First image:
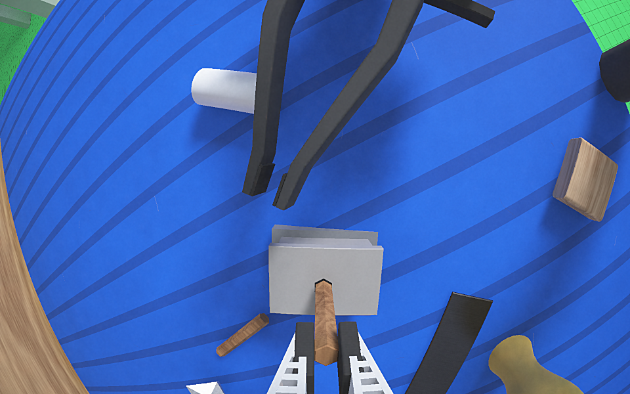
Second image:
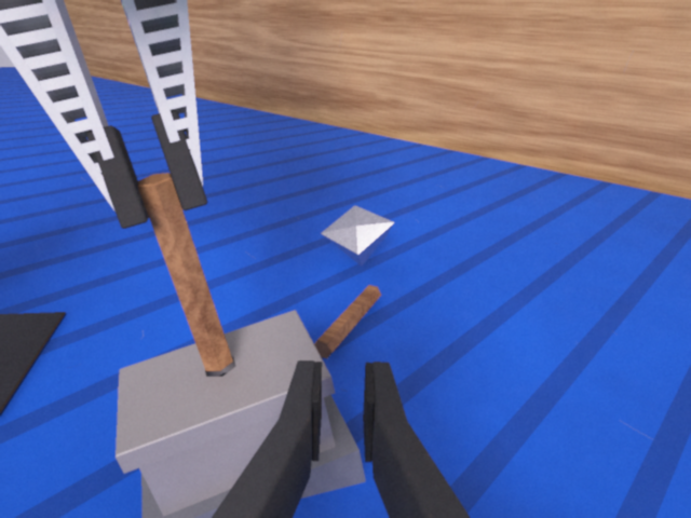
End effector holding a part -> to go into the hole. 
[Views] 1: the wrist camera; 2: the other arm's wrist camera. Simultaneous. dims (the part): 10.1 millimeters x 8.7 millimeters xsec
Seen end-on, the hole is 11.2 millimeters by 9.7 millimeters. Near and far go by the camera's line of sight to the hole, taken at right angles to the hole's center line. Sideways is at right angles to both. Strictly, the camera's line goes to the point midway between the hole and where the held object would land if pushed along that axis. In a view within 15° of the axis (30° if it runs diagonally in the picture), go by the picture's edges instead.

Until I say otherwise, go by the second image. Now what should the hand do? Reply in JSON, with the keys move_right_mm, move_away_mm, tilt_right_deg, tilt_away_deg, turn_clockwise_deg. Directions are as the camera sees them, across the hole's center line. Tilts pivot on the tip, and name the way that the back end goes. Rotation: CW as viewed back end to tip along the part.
{"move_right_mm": 0.0, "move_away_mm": 0.0, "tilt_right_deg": 0, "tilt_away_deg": 0, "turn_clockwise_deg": 0}
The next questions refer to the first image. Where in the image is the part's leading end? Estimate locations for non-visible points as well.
(323, 288)
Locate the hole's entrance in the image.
(323, 287)
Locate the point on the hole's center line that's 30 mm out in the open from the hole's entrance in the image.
(324, 312)
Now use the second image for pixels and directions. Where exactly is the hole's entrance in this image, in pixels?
(220, 366)
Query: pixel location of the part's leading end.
(218, 362)
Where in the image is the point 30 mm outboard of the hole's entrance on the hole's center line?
(192, 288)
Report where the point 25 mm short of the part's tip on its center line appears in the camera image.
(195, 297)
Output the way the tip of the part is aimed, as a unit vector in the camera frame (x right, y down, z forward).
[0.16, 0.87, 0.47]
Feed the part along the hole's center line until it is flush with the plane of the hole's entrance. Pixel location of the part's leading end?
(220, 366)
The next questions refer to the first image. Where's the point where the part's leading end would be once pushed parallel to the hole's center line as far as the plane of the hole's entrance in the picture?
(323, 287)
